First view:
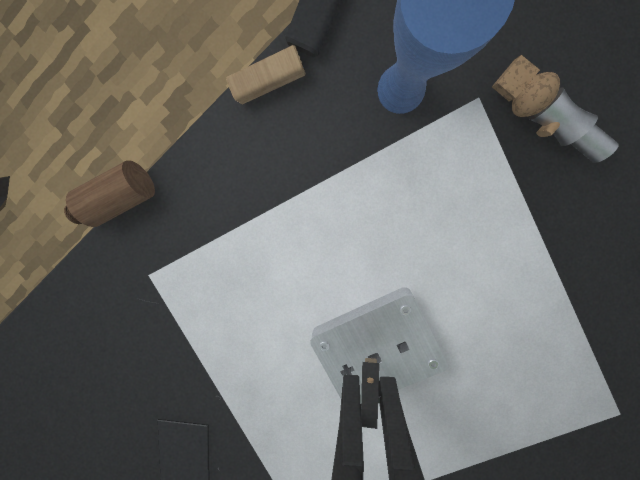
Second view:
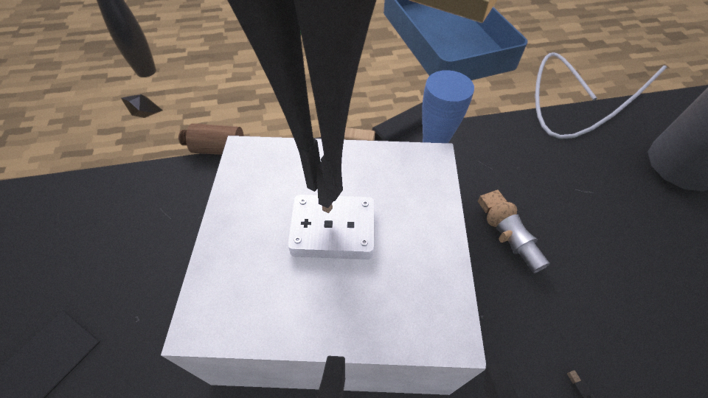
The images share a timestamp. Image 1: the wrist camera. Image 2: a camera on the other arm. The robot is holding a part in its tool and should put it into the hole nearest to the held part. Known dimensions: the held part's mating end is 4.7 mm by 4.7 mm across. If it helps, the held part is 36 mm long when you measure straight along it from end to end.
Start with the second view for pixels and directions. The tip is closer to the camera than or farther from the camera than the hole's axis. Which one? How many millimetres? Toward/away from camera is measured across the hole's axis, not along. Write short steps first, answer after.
The second view: tip at [327, 209], hole at [328, 224]
The first view: tip at [370, 363], hole at [374, 359]
Let g be the gap along the axis, d the offset away from the second view's camera, and s the offset to the right in the second view
s ≈ 0.2 mm
In the second view it looks 8.4 mm out along the axis: 0.52 g + 0.86 d = 8.4
In the first view it looks 1.3 mm out along the axis: 0.51 g - 0.76 d - 0.4 s = 1.3
Solving: g = 9.1 mm, d = 4.3 mm
Final answer: farther, 4.3 mm

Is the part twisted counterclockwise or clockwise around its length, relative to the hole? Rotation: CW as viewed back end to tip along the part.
clockwise

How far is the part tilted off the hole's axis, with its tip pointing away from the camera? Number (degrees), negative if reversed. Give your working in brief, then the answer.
Tip at [327, 209]
10 mm back along its center line: [326, 198]
If it were straight, that would be at [326, 199]
The difference has a component of 1.6 px farther from the camera
At about 1.45 px/mm, that's 1.6 / 1.45 = 1.1 mm
Its back end leans asin(1.1 / 10) = 6° that way, so its tip points closer to the camera
Final answer: -6
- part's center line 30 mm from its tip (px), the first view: [369, 407]
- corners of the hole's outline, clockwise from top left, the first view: [367, 356], [377, 352], [382, 361], [372, 366]
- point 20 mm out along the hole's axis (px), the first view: [378, 387]
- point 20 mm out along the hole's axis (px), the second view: [326, 205]
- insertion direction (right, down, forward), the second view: [-0.01, 0.57, 0.82]
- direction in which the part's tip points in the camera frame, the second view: [0.01, 0.66, 0.76]
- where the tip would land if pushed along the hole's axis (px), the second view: [328, 218]
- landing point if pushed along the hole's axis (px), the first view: [369, 351]

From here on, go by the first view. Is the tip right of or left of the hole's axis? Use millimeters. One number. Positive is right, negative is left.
-1.8

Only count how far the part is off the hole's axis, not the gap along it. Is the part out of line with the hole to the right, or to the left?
left

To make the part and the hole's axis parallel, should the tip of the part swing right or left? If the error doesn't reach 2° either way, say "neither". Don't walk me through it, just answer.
left
